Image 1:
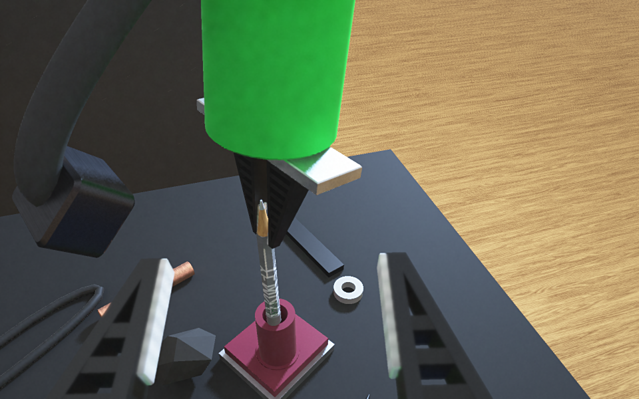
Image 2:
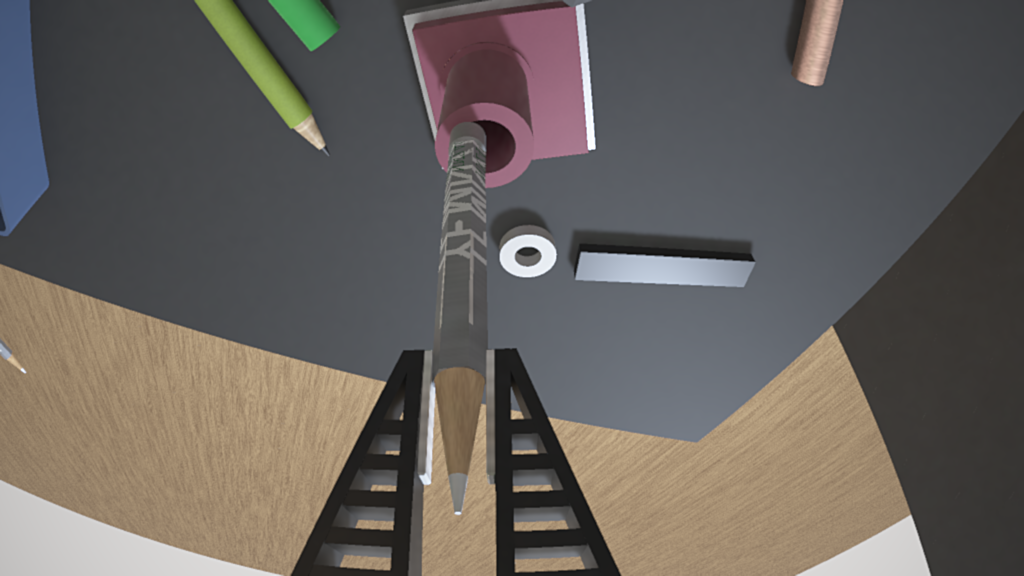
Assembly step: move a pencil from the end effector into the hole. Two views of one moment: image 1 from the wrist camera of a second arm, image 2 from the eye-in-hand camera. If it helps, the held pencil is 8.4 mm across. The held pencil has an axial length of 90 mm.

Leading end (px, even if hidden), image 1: (274, 321)
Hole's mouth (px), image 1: (275, 314)
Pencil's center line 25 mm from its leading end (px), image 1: (271, 292)
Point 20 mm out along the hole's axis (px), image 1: (273, 292)
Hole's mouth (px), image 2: (484, 147)
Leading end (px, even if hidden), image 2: (467, 135)
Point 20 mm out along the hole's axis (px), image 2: (482, 194)
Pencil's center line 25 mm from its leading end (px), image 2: (465, 195)
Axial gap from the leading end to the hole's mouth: 0.2 mm
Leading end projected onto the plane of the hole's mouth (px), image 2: (467, 135)
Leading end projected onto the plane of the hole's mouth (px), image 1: (274, 321)

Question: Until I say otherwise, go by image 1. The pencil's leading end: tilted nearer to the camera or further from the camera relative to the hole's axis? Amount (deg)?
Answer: Nearer, 1 deg

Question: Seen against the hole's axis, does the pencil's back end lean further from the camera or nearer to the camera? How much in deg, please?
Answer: Further, 1 deg

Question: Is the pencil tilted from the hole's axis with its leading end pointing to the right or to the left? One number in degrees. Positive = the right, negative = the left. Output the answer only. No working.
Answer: 1

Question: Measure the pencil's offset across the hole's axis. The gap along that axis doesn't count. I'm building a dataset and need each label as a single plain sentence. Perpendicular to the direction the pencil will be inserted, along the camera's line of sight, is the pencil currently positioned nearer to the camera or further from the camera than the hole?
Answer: It is positioned nearer to the camera.

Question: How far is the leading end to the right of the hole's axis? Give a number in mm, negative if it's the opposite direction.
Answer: -0.9

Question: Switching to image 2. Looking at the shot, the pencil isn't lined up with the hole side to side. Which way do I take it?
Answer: Right
